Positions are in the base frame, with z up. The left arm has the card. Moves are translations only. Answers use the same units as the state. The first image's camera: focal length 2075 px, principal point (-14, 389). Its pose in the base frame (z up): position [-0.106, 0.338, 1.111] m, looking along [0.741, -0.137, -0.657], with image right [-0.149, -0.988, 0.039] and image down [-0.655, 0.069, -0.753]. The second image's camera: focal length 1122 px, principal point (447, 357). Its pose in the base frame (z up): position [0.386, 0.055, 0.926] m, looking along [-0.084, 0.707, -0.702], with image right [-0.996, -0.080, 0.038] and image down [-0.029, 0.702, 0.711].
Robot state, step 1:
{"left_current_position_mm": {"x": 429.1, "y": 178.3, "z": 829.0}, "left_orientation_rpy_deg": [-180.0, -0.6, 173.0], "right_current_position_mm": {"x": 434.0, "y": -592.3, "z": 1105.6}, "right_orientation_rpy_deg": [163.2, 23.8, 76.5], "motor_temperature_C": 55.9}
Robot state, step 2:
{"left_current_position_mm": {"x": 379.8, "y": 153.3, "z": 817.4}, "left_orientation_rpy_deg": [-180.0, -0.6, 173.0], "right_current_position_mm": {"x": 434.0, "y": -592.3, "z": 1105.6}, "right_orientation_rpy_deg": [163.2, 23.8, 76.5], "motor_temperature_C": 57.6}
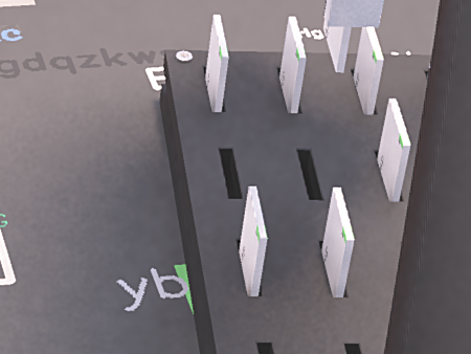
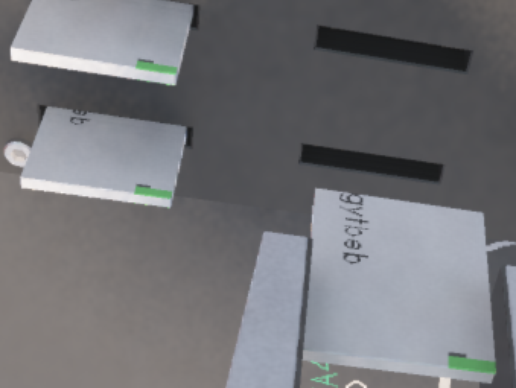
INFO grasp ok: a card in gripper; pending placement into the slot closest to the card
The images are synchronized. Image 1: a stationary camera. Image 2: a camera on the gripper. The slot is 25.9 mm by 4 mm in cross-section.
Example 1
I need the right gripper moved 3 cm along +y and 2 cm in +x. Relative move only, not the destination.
{"x": 20.0, "y": 30.0, "z": 0.0}
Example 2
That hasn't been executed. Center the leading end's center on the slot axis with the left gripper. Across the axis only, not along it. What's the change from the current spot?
{"x": 0.5, "y": 0.4, "z": 0.0}
